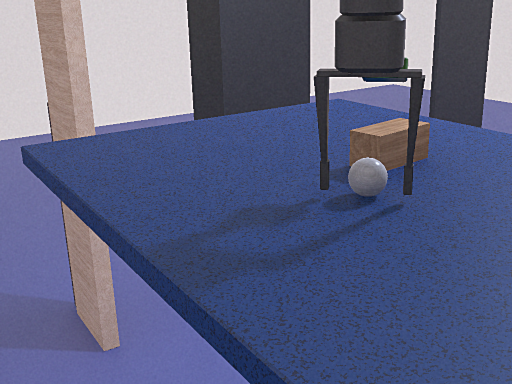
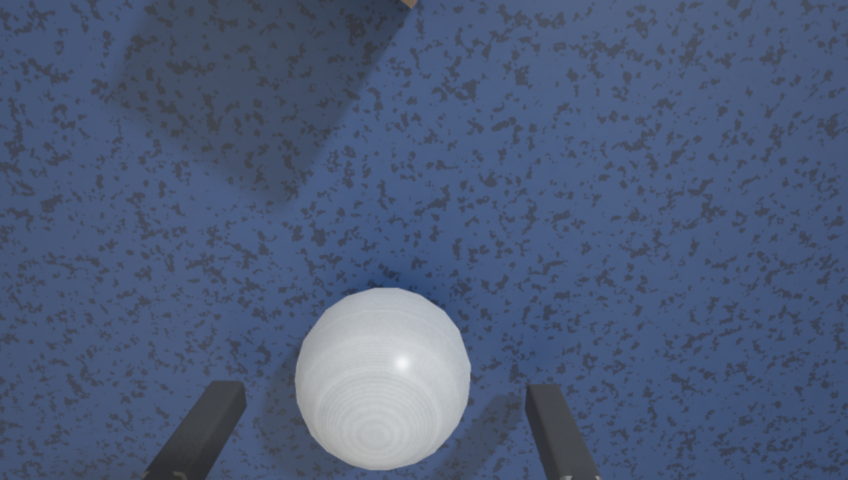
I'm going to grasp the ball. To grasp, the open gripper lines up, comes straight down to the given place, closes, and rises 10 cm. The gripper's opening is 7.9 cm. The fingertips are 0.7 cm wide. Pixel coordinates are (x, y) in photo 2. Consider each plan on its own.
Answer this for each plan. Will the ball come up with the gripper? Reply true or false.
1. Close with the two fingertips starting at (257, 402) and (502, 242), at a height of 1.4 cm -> true
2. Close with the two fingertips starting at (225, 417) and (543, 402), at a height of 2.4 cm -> true
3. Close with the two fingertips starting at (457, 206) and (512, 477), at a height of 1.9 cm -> false
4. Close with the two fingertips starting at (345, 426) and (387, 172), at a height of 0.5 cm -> true
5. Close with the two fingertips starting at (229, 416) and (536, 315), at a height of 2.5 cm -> true
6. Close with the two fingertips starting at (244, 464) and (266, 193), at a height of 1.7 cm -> false
